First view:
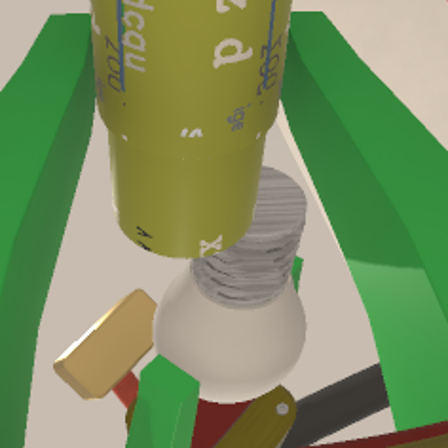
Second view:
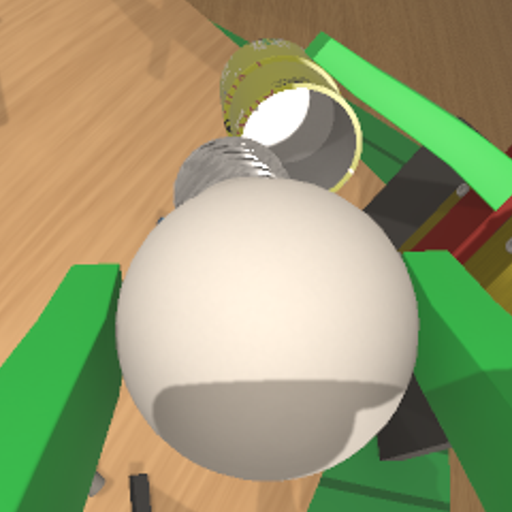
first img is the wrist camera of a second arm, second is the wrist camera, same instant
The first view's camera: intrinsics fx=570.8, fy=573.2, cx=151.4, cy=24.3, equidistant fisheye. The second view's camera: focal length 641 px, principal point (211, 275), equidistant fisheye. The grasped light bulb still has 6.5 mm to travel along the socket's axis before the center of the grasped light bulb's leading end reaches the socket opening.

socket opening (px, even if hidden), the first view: (184, 203)
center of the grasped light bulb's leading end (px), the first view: (253, 197)
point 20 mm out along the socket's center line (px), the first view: (181, 261)
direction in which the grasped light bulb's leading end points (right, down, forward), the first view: [0.01, -0.90, -0.44]
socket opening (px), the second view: (299, 145)
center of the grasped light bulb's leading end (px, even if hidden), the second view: (231, 189)
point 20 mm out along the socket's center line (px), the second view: (314, 176)
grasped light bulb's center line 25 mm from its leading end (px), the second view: (244, 239)
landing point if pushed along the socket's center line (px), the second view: (229, 178)
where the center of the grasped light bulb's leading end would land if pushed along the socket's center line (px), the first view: (256, 176)
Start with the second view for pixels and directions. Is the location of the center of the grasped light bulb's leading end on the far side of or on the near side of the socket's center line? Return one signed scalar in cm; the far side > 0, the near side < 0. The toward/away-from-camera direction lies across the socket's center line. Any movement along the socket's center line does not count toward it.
0.29
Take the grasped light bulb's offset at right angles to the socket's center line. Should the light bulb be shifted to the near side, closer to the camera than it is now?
Yes
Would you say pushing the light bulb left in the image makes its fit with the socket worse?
Yes
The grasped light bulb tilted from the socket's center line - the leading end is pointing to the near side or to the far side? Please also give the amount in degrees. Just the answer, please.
1 degree to the near side
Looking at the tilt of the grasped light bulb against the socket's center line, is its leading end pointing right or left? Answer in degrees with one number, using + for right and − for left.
-2
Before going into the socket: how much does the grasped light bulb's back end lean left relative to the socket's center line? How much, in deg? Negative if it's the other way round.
-2
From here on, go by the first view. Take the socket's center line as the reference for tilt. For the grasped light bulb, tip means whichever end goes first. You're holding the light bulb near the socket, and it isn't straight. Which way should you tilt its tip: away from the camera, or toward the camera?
toward
